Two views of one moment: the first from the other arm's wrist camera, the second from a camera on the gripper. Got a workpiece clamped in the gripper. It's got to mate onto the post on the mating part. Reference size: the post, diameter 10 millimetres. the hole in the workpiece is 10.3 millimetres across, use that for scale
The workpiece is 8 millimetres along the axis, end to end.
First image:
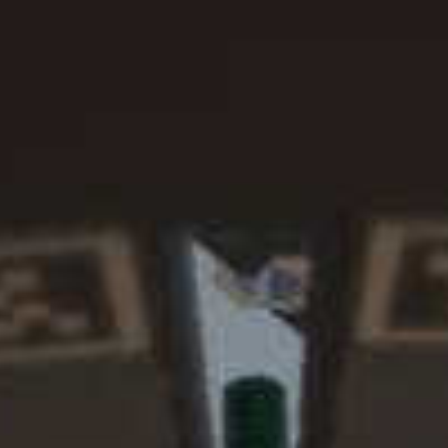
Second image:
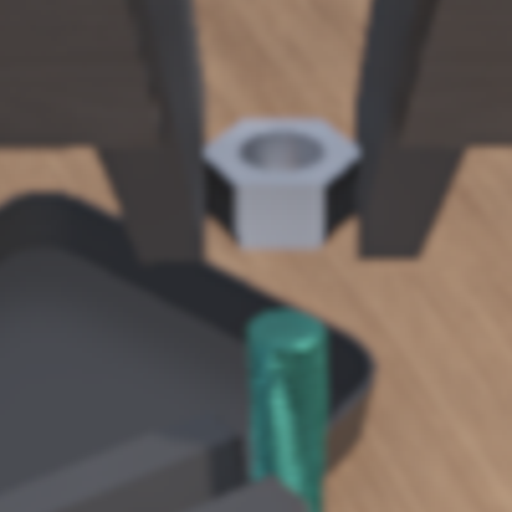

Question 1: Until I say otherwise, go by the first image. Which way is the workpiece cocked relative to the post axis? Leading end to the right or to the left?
left
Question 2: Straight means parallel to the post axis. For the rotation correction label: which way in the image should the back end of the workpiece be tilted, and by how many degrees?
Left, 5°
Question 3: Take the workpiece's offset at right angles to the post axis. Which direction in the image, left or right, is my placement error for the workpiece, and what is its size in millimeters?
Right, 2.9 mm
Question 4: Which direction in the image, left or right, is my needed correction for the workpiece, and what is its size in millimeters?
Left, 2.9 mm
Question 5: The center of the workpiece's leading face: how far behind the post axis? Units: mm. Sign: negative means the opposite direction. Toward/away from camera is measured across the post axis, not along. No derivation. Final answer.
-2.0
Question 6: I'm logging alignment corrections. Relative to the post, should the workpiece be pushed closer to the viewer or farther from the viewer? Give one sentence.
It should be pushed farther from the viewer.
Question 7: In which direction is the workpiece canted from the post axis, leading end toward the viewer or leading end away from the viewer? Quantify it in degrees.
2° away
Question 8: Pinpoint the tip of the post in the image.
(254, 389)
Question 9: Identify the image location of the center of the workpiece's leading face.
(270, 284)
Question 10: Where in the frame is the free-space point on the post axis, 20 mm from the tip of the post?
(251, 278)
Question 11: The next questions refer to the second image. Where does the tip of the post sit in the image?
(286, 327)
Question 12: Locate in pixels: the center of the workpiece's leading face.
(281, 214)
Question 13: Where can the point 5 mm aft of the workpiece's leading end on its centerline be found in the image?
(281, 177)
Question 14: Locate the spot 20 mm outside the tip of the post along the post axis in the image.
(284, 181)
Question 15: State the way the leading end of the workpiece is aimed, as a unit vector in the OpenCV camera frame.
[-0.06, 0.76, 0.65]
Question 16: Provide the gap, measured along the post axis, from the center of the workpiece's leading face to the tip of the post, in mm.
17.3
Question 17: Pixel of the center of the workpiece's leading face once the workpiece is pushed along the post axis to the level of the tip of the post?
(283, 341)
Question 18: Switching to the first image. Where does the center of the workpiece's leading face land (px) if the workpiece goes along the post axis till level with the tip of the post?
(273, 382)
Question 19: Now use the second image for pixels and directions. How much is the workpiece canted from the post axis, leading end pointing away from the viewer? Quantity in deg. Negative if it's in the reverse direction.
6
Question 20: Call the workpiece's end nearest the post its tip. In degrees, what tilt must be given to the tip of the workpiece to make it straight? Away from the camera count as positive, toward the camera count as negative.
-6°
